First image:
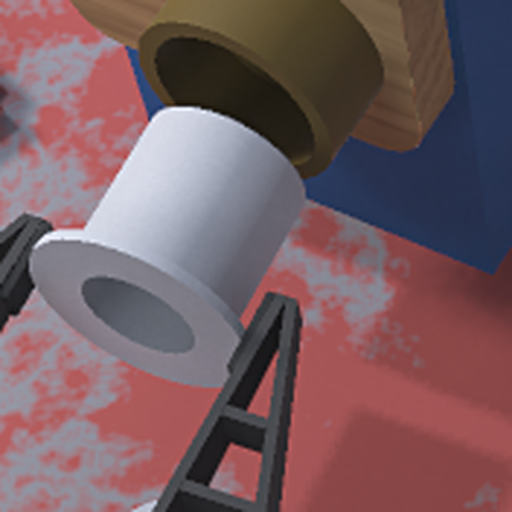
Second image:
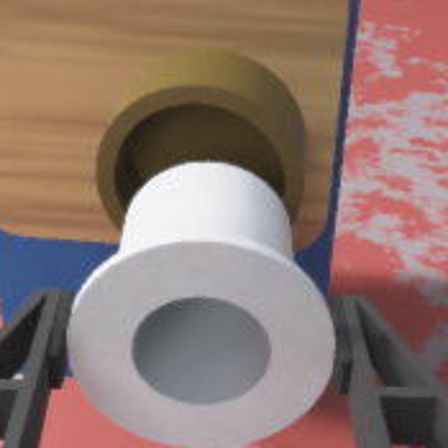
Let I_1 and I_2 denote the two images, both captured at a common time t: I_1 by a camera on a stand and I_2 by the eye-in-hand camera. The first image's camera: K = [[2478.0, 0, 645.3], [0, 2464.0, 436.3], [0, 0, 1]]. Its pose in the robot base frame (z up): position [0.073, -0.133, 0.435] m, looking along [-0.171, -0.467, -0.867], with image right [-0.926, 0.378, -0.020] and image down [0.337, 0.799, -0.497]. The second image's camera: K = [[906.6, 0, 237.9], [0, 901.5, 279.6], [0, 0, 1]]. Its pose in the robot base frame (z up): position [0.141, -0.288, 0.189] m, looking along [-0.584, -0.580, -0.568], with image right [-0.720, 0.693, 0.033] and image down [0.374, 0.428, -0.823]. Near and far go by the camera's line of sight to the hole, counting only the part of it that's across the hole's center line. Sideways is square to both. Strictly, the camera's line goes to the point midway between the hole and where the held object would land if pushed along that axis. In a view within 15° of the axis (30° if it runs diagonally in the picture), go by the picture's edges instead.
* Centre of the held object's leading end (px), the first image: (227, 164)
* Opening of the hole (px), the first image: (234, 102)
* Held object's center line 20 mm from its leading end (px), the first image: (171, 258)
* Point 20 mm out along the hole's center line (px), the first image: (169, 192)
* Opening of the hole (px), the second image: (199, 183)
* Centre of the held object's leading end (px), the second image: (207, 235)
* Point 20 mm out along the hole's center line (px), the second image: (183, 244)
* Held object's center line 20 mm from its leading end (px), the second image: (203, 305)
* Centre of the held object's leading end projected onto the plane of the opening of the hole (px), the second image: (213, 212)
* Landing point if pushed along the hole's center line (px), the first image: (253, 128)
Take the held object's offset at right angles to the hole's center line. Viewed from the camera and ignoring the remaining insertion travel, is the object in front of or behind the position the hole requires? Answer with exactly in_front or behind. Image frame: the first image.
behind
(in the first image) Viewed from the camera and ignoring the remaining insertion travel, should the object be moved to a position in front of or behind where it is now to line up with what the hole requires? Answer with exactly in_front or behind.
in_front
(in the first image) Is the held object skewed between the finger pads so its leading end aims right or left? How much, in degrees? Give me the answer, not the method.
1° right
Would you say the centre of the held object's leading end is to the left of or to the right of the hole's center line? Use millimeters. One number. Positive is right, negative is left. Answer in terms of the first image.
4.9
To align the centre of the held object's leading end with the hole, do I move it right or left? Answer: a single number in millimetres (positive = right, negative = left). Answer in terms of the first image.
-4.9
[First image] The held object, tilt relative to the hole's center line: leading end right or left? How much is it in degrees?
4° left
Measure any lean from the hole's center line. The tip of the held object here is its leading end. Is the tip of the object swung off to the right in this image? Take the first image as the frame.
No.
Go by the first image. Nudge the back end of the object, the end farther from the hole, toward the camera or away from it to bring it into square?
Away from it
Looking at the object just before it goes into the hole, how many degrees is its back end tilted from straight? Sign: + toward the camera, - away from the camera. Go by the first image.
+2°
